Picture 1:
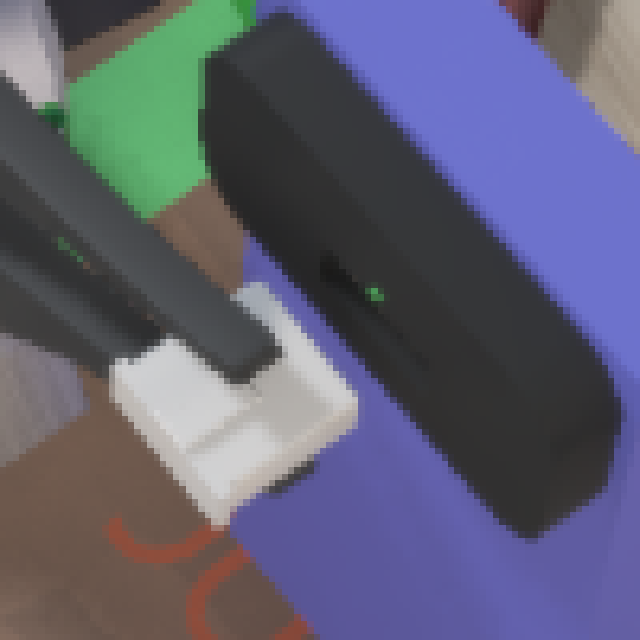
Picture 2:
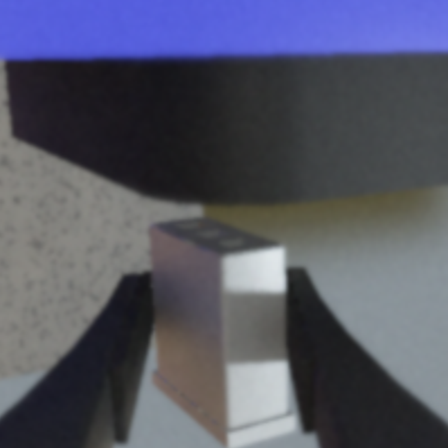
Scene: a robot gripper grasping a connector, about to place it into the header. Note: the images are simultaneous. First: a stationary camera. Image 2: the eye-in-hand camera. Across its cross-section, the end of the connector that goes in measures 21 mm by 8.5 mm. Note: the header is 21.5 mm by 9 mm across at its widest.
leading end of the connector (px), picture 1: (308, 352)
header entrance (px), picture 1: (373, 320)
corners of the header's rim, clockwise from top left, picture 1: (322, 243), (428, 364), (423, 396), (320, 276)
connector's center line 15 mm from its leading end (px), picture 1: (213, 415)
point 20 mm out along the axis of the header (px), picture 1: (248, 404)
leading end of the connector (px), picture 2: (212, 233)
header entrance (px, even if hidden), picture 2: (183, 148)
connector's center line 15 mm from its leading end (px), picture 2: (217, 350)
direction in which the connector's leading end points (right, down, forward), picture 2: [-0.01, -0.97, -0.25]
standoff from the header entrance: 10.5 mm
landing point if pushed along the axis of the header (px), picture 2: (209, 146)
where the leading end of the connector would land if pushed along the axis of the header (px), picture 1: (374, 307)
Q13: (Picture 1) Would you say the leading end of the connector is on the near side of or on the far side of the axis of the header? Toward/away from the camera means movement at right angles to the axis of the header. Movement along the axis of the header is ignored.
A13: near side
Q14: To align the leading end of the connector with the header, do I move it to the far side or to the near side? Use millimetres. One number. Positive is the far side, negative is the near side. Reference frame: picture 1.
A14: +2.9
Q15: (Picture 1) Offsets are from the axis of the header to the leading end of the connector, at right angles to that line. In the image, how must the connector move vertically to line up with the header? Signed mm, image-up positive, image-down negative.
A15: -1.2 mm
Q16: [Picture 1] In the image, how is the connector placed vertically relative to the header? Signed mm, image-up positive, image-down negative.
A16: +1.2 mm
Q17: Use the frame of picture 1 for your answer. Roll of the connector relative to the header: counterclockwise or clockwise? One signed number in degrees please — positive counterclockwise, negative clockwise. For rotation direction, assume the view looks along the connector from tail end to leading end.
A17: -2
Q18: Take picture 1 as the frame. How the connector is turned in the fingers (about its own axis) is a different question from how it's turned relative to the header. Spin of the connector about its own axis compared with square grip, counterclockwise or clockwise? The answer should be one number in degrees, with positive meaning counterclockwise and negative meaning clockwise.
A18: -27
